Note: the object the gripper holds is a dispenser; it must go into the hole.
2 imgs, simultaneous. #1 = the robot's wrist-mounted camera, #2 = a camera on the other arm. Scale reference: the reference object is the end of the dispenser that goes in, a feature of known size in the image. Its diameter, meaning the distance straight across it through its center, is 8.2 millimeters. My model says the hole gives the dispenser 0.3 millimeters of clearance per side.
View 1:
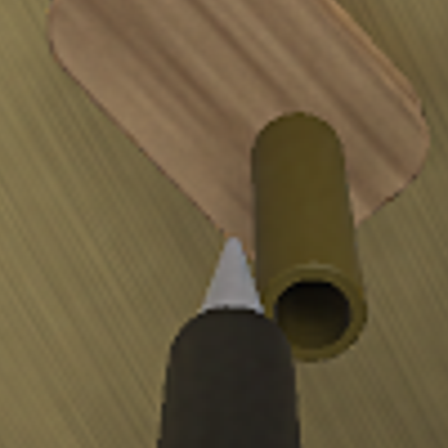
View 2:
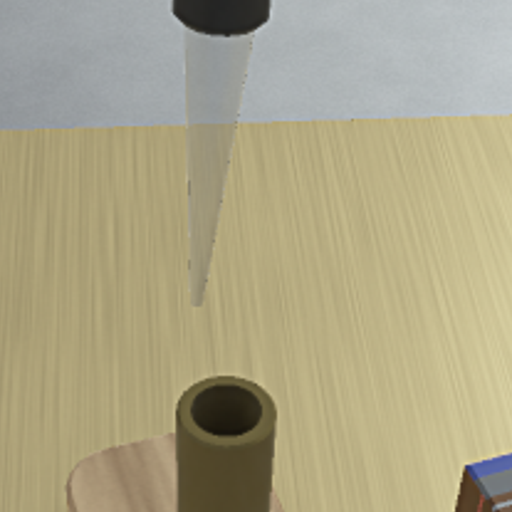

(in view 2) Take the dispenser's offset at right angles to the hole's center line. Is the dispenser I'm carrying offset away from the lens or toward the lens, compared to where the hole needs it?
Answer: It's offset away from the lens.
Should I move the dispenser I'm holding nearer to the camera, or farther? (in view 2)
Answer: I should move it nearer.
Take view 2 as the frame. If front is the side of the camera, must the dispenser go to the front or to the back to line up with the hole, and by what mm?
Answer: To the front, 14 mm.
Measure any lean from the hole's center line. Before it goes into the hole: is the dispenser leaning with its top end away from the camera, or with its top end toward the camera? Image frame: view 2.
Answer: away
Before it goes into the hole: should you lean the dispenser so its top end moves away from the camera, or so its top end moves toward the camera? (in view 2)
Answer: toward
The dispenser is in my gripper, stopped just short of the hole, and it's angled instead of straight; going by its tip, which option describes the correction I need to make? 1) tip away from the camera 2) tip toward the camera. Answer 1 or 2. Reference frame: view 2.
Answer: 1
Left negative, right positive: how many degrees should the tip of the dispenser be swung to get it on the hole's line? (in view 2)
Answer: 3°
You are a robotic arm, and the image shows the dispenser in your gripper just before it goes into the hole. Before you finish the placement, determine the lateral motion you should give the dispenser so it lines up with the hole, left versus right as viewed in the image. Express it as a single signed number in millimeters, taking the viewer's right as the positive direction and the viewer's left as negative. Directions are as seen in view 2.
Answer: +4 mm
